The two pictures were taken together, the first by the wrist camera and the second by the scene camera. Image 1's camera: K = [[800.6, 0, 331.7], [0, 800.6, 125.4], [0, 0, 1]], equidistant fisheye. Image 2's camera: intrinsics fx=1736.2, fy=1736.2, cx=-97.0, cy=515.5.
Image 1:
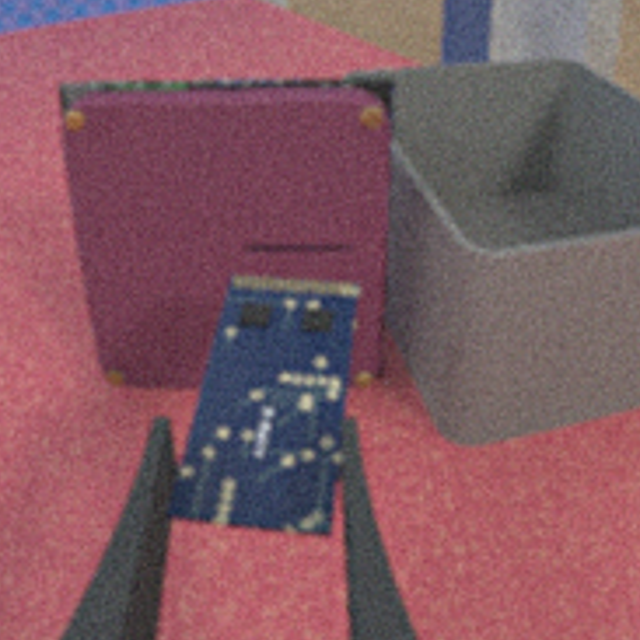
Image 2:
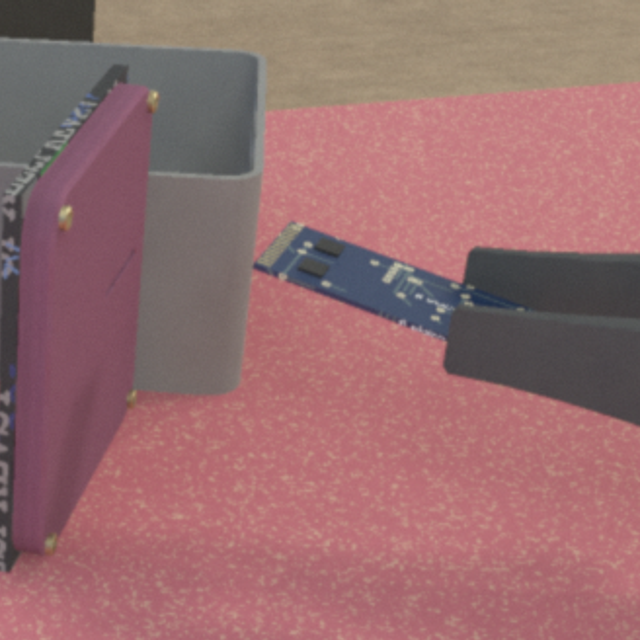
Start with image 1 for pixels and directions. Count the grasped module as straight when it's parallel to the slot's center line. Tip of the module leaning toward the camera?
Yes
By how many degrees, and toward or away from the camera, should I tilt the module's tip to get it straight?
10 degrees, away from the camera.
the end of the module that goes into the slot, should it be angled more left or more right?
left
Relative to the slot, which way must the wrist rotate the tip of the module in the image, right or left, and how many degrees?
Left, 7 degrees
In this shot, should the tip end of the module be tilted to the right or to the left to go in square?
It should be tilted to the left.
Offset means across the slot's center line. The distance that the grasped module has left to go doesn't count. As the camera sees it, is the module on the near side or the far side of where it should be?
the near side
